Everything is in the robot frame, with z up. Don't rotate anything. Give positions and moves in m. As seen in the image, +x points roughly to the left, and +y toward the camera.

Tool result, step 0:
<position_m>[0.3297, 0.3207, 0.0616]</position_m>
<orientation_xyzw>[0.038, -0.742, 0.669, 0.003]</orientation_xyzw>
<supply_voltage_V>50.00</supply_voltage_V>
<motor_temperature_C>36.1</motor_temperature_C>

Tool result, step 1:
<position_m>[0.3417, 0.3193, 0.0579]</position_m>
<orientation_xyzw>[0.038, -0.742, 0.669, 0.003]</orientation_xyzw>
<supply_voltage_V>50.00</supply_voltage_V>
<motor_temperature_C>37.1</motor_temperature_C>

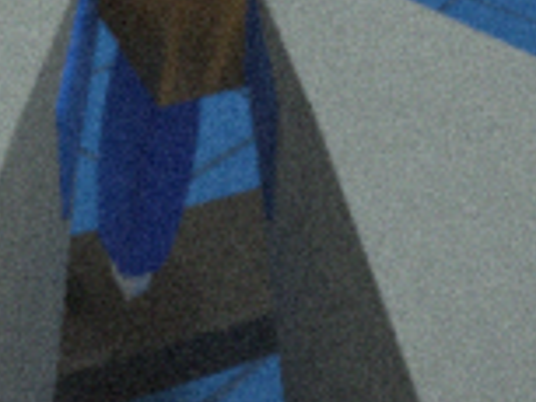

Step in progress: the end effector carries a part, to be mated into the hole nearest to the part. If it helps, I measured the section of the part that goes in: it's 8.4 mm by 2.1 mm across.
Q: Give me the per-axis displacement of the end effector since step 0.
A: [0.0120, -0.0014, -0.0037]
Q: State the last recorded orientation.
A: [0.038, -0.742, 0.669, 0.003]
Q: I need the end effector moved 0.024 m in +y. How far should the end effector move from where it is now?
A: [0.0000, 0.0240, 0.0000]
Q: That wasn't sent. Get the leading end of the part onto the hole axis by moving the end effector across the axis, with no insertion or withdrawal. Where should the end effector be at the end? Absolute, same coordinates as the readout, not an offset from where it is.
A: [0.3483, 0.3180, 0.0579]
